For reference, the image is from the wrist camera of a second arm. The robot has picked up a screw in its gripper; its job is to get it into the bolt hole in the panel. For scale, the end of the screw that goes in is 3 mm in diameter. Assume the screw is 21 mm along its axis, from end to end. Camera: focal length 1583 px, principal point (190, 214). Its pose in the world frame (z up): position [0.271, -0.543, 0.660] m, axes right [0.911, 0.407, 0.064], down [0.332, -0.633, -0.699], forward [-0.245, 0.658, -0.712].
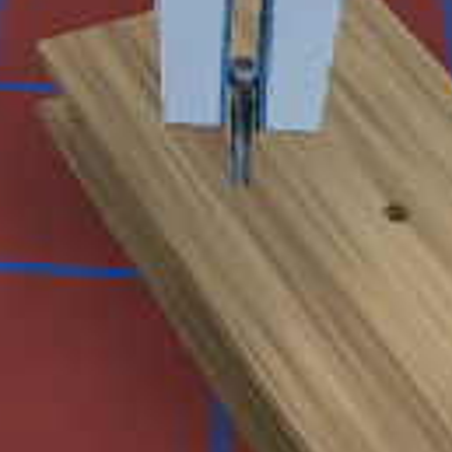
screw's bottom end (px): (238, 181)
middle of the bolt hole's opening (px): (396, 211)
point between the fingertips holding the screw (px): (239, 129)
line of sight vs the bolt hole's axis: 46 degrees
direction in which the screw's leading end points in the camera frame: [-0.01, 0.70, 0.71]
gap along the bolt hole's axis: 11 mm
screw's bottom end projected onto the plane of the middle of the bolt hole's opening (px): (232, 232)
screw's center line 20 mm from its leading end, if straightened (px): (251, 73)
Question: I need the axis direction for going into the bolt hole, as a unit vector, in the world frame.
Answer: [0.00, 0.00, -1.00]
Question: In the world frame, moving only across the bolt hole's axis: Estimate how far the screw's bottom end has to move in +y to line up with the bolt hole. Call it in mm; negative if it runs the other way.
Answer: 15
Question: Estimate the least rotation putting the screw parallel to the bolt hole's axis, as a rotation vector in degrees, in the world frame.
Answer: [-1, 3, 0]
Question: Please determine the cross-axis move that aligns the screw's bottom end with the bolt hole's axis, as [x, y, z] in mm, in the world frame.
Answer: [20.2, 15.4, 0.0]
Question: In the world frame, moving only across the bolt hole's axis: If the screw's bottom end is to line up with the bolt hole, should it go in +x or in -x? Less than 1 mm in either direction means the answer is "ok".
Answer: +x
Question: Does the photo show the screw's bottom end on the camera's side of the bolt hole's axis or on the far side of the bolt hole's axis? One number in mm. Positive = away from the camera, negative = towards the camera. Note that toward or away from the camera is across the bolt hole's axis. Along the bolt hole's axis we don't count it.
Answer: -10
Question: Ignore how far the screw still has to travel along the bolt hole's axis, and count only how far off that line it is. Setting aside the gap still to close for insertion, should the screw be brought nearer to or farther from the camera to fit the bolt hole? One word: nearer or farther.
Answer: farther
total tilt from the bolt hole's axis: 3 degrees
